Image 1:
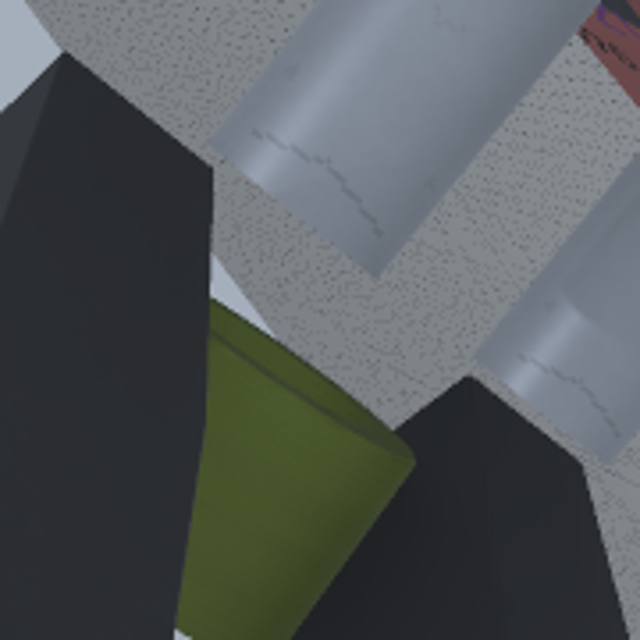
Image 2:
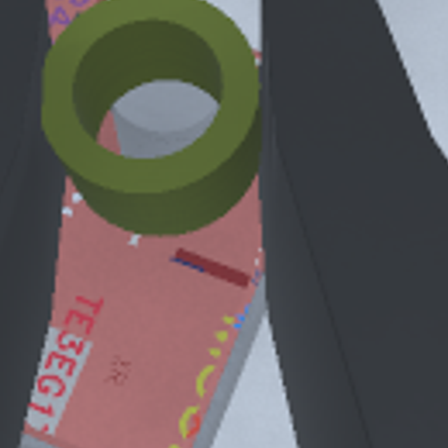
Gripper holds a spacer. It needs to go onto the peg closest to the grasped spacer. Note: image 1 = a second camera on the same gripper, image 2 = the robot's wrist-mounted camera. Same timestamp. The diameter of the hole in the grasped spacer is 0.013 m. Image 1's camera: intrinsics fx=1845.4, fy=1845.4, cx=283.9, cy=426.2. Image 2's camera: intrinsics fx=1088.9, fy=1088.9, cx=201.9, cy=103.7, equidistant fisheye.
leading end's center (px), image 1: (272, 356)
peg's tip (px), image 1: (291, 211)
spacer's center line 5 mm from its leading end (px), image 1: (219, 432)
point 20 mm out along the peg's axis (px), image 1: (78, 479)
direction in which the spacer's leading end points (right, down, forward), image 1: [0.57, -0.81, -0.13]
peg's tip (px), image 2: (165, 76)
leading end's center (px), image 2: (164, 142)
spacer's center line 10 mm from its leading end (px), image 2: (151, 101)
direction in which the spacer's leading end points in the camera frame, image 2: [0.08, 0.39, 0.92]
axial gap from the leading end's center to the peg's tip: 7 mm
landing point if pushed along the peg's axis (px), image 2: (166, 165)
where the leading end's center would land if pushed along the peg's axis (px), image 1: (350, 259)
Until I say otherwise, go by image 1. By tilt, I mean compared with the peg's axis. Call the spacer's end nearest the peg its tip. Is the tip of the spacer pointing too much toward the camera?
Yes
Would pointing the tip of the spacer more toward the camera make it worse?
Yes
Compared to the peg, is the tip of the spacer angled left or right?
Left.
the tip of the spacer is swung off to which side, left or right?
left
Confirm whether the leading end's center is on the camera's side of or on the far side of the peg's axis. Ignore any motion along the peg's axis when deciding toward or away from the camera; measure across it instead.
camera's side
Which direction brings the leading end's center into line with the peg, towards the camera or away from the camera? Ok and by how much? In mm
9 mm away
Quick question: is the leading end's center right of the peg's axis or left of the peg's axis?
right
